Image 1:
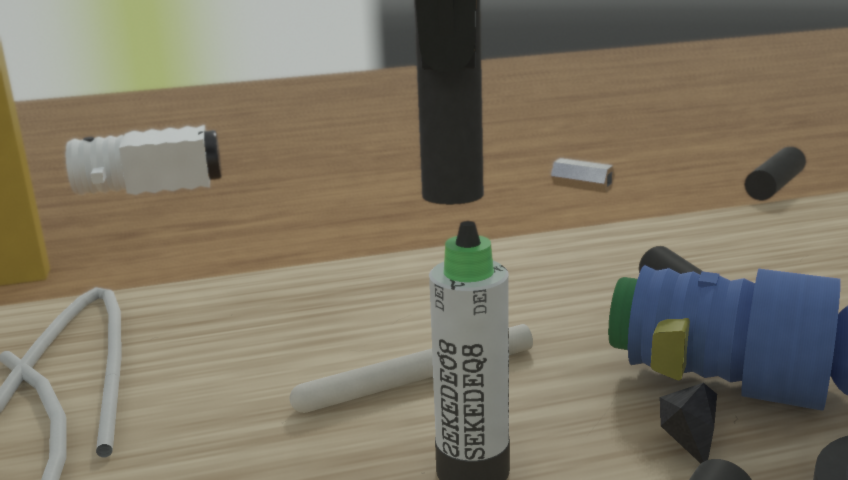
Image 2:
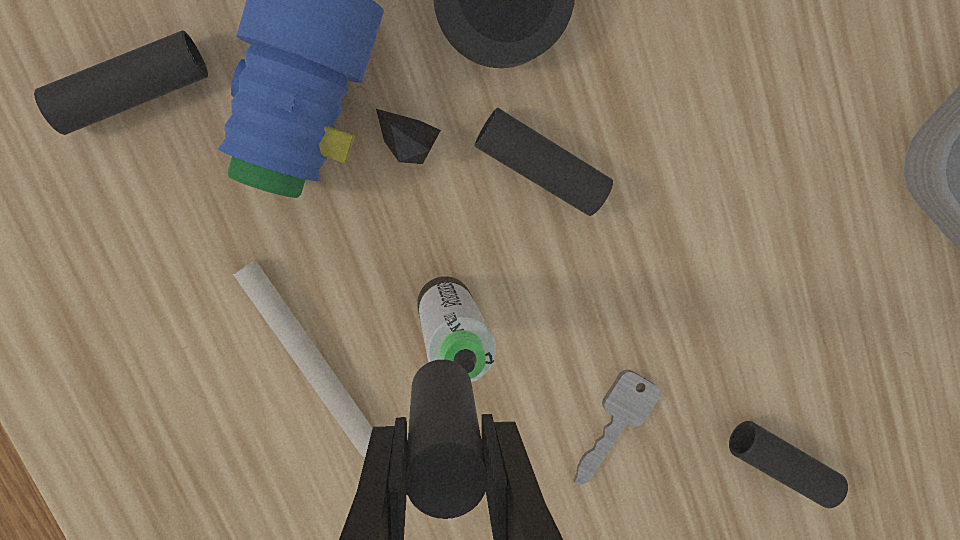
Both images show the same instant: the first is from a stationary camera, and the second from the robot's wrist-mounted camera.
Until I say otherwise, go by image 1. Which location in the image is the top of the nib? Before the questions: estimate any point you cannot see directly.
(467, 223)
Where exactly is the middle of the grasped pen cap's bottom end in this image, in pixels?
(452, 196)
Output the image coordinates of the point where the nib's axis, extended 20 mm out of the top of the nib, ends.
(465, 143)
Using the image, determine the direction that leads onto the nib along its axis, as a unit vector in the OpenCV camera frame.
[0.04, 0.93, 0.37]
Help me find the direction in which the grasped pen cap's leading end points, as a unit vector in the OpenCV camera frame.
[0.04, 0.95, 0.32]
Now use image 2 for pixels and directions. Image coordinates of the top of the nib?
(467, 366)
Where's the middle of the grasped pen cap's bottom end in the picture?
(441, 387)
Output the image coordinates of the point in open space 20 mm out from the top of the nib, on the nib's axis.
(477, 394)
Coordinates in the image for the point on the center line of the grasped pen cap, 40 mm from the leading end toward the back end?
(445, 461)
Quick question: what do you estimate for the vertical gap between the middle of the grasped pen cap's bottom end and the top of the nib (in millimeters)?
4 mm
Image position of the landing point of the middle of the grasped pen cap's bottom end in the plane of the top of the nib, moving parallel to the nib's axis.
(440, 381)
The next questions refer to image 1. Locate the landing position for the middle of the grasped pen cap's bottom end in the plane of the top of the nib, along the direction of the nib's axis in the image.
(453, 213)
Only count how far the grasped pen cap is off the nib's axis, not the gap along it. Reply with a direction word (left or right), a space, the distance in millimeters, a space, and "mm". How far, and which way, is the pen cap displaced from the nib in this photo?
left 3 mm
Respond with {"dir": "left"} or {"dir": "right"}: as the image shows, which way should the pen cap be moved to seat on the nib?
{"dir": "right"}
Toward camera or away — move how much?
7 mm toward the camera.
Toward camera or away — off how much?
7 mm away from the camera.
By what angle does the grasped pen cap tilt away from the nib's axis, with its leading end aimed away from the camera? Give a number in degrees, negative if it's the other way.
-3
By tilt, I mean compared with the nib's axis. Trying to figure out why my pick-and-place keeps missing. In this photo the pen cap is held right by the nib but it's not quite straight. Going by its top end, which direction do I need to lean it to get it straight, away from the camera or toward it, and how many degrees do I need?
Toward the camera, 3°
